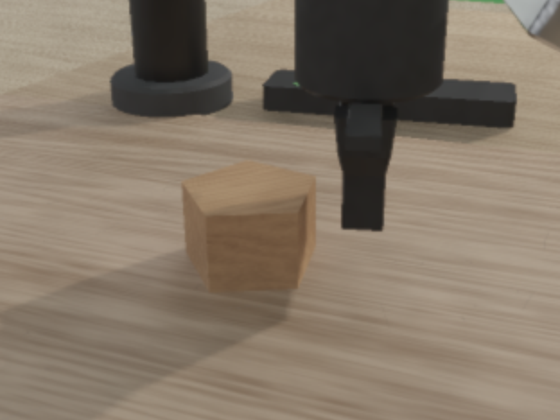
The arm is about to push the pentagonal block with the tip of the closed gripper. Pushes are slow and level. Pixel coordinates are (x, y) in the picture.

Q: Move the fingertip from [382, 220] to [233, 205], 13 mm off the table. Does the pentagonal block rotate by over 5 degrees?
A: Yes
